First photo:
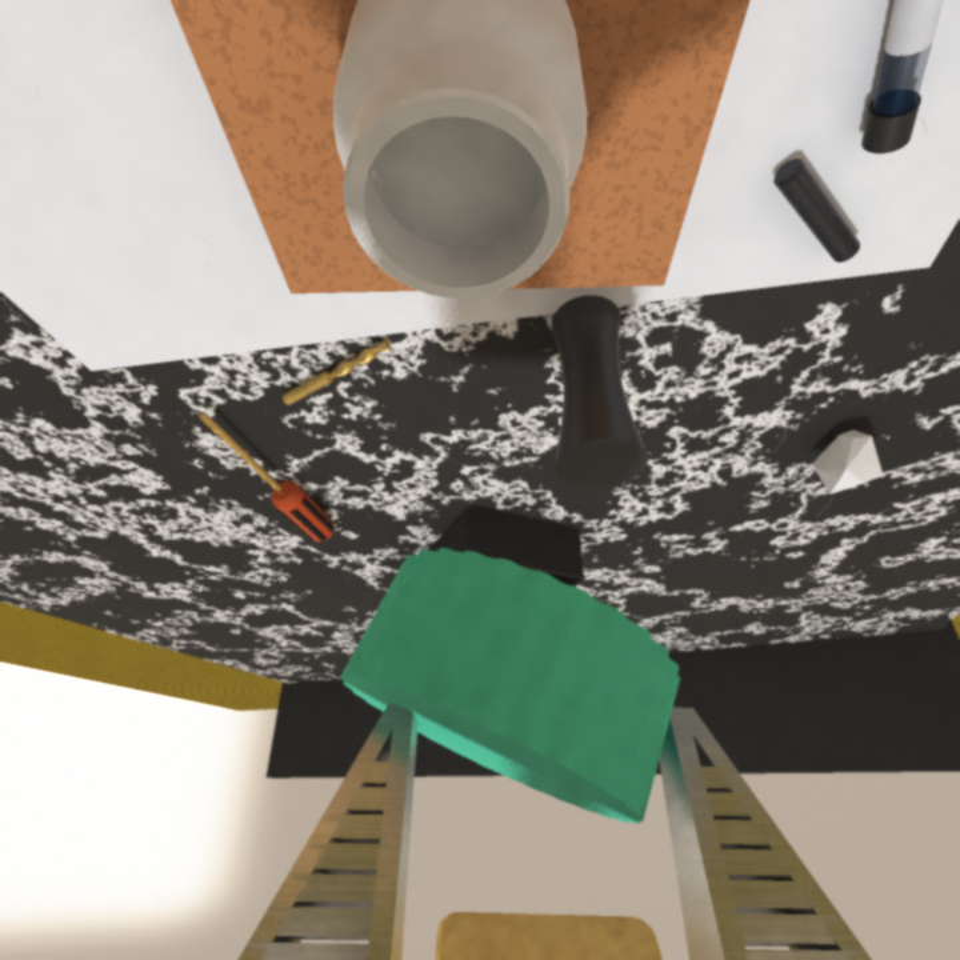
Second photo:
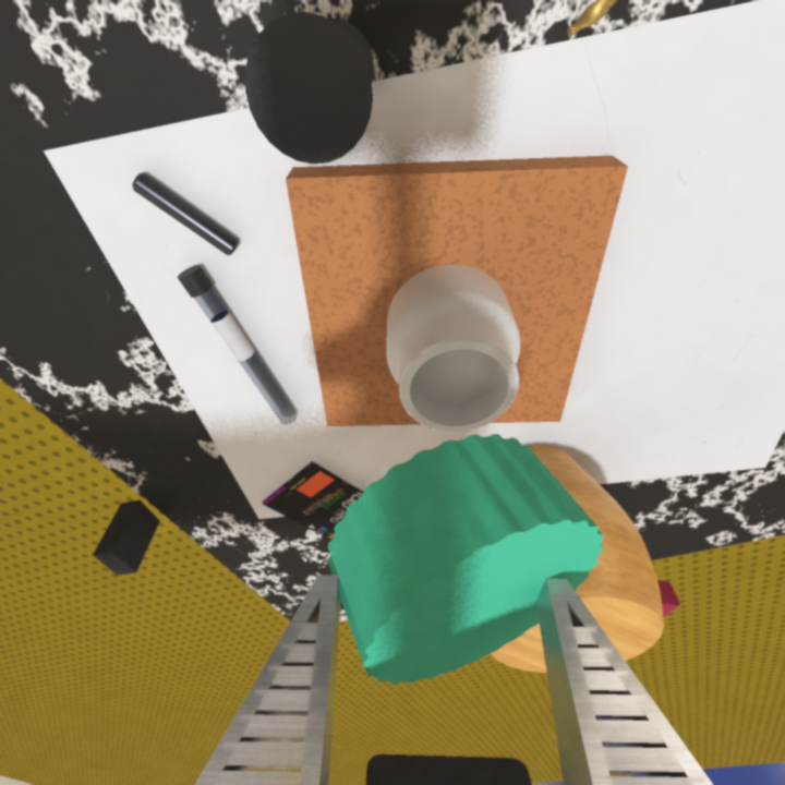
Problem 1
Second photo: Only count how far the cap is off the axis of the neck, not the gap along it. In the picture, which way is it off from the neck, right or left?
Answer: left
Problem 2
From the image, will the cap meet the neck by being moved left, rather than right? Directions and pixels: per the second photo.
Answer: No
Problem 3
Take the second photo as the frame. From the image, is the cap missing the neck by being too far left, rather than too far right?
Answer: Yes
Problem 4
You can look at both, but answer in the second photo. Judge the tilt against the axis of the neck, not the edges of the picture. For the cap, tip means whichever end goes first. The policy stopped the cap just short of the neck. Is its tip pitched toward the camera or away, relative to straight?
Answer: Its tip is pitched toward the camera.
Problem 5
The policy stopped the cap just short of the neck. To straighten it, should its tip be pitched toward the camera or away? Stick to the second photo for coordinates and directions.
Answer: Its tip should be pitched away from the camera.
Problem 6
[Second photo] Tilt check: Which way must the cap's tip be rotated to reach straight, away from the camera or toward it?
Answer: The tip must be rotated 5° away from the camera.
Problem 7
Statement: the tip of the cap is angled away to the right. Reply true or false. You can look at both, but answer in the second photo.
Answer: false
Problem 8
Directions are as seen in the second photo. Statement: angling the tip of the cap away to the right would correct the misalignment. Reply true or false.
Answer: true
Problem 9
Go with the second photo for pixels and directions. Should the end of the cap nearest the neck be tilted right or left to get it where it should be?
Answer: right
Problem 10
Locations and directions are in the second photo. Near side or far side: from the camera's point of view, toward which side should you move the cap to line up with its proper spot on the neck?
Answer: Far side
